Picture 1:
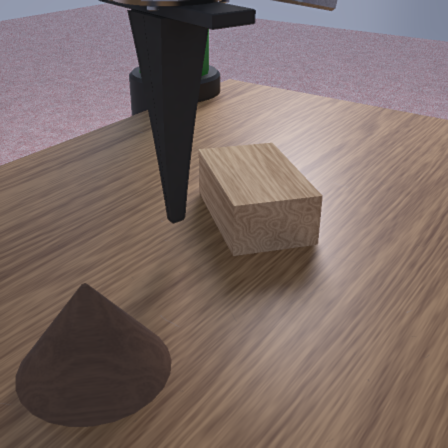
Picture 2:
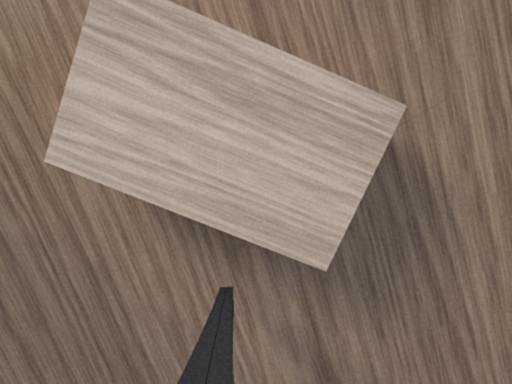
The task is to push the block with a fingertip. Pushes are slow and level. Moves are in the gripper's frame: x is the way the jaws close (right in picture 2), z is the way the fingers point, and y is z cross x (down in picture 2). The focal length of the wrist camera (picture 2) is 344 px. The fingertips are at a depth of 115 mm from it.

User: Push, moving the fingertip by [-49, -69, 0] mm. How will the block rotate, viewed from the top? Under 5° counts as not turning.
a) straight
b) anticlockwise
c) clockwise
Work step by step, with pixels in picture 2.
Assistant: The push goes from [227, 296] to [54, 83].
In picture 2, it goes mostly up.
The center of mass is at [227, 131].
The push's line passes left of the center of mass.
Pushing up, left of the center of mass, turns it clockwise.
Answer: c

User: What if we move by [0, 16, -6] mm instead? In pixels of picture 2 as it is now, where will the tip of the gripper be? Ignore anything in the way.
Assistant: [227, 351]
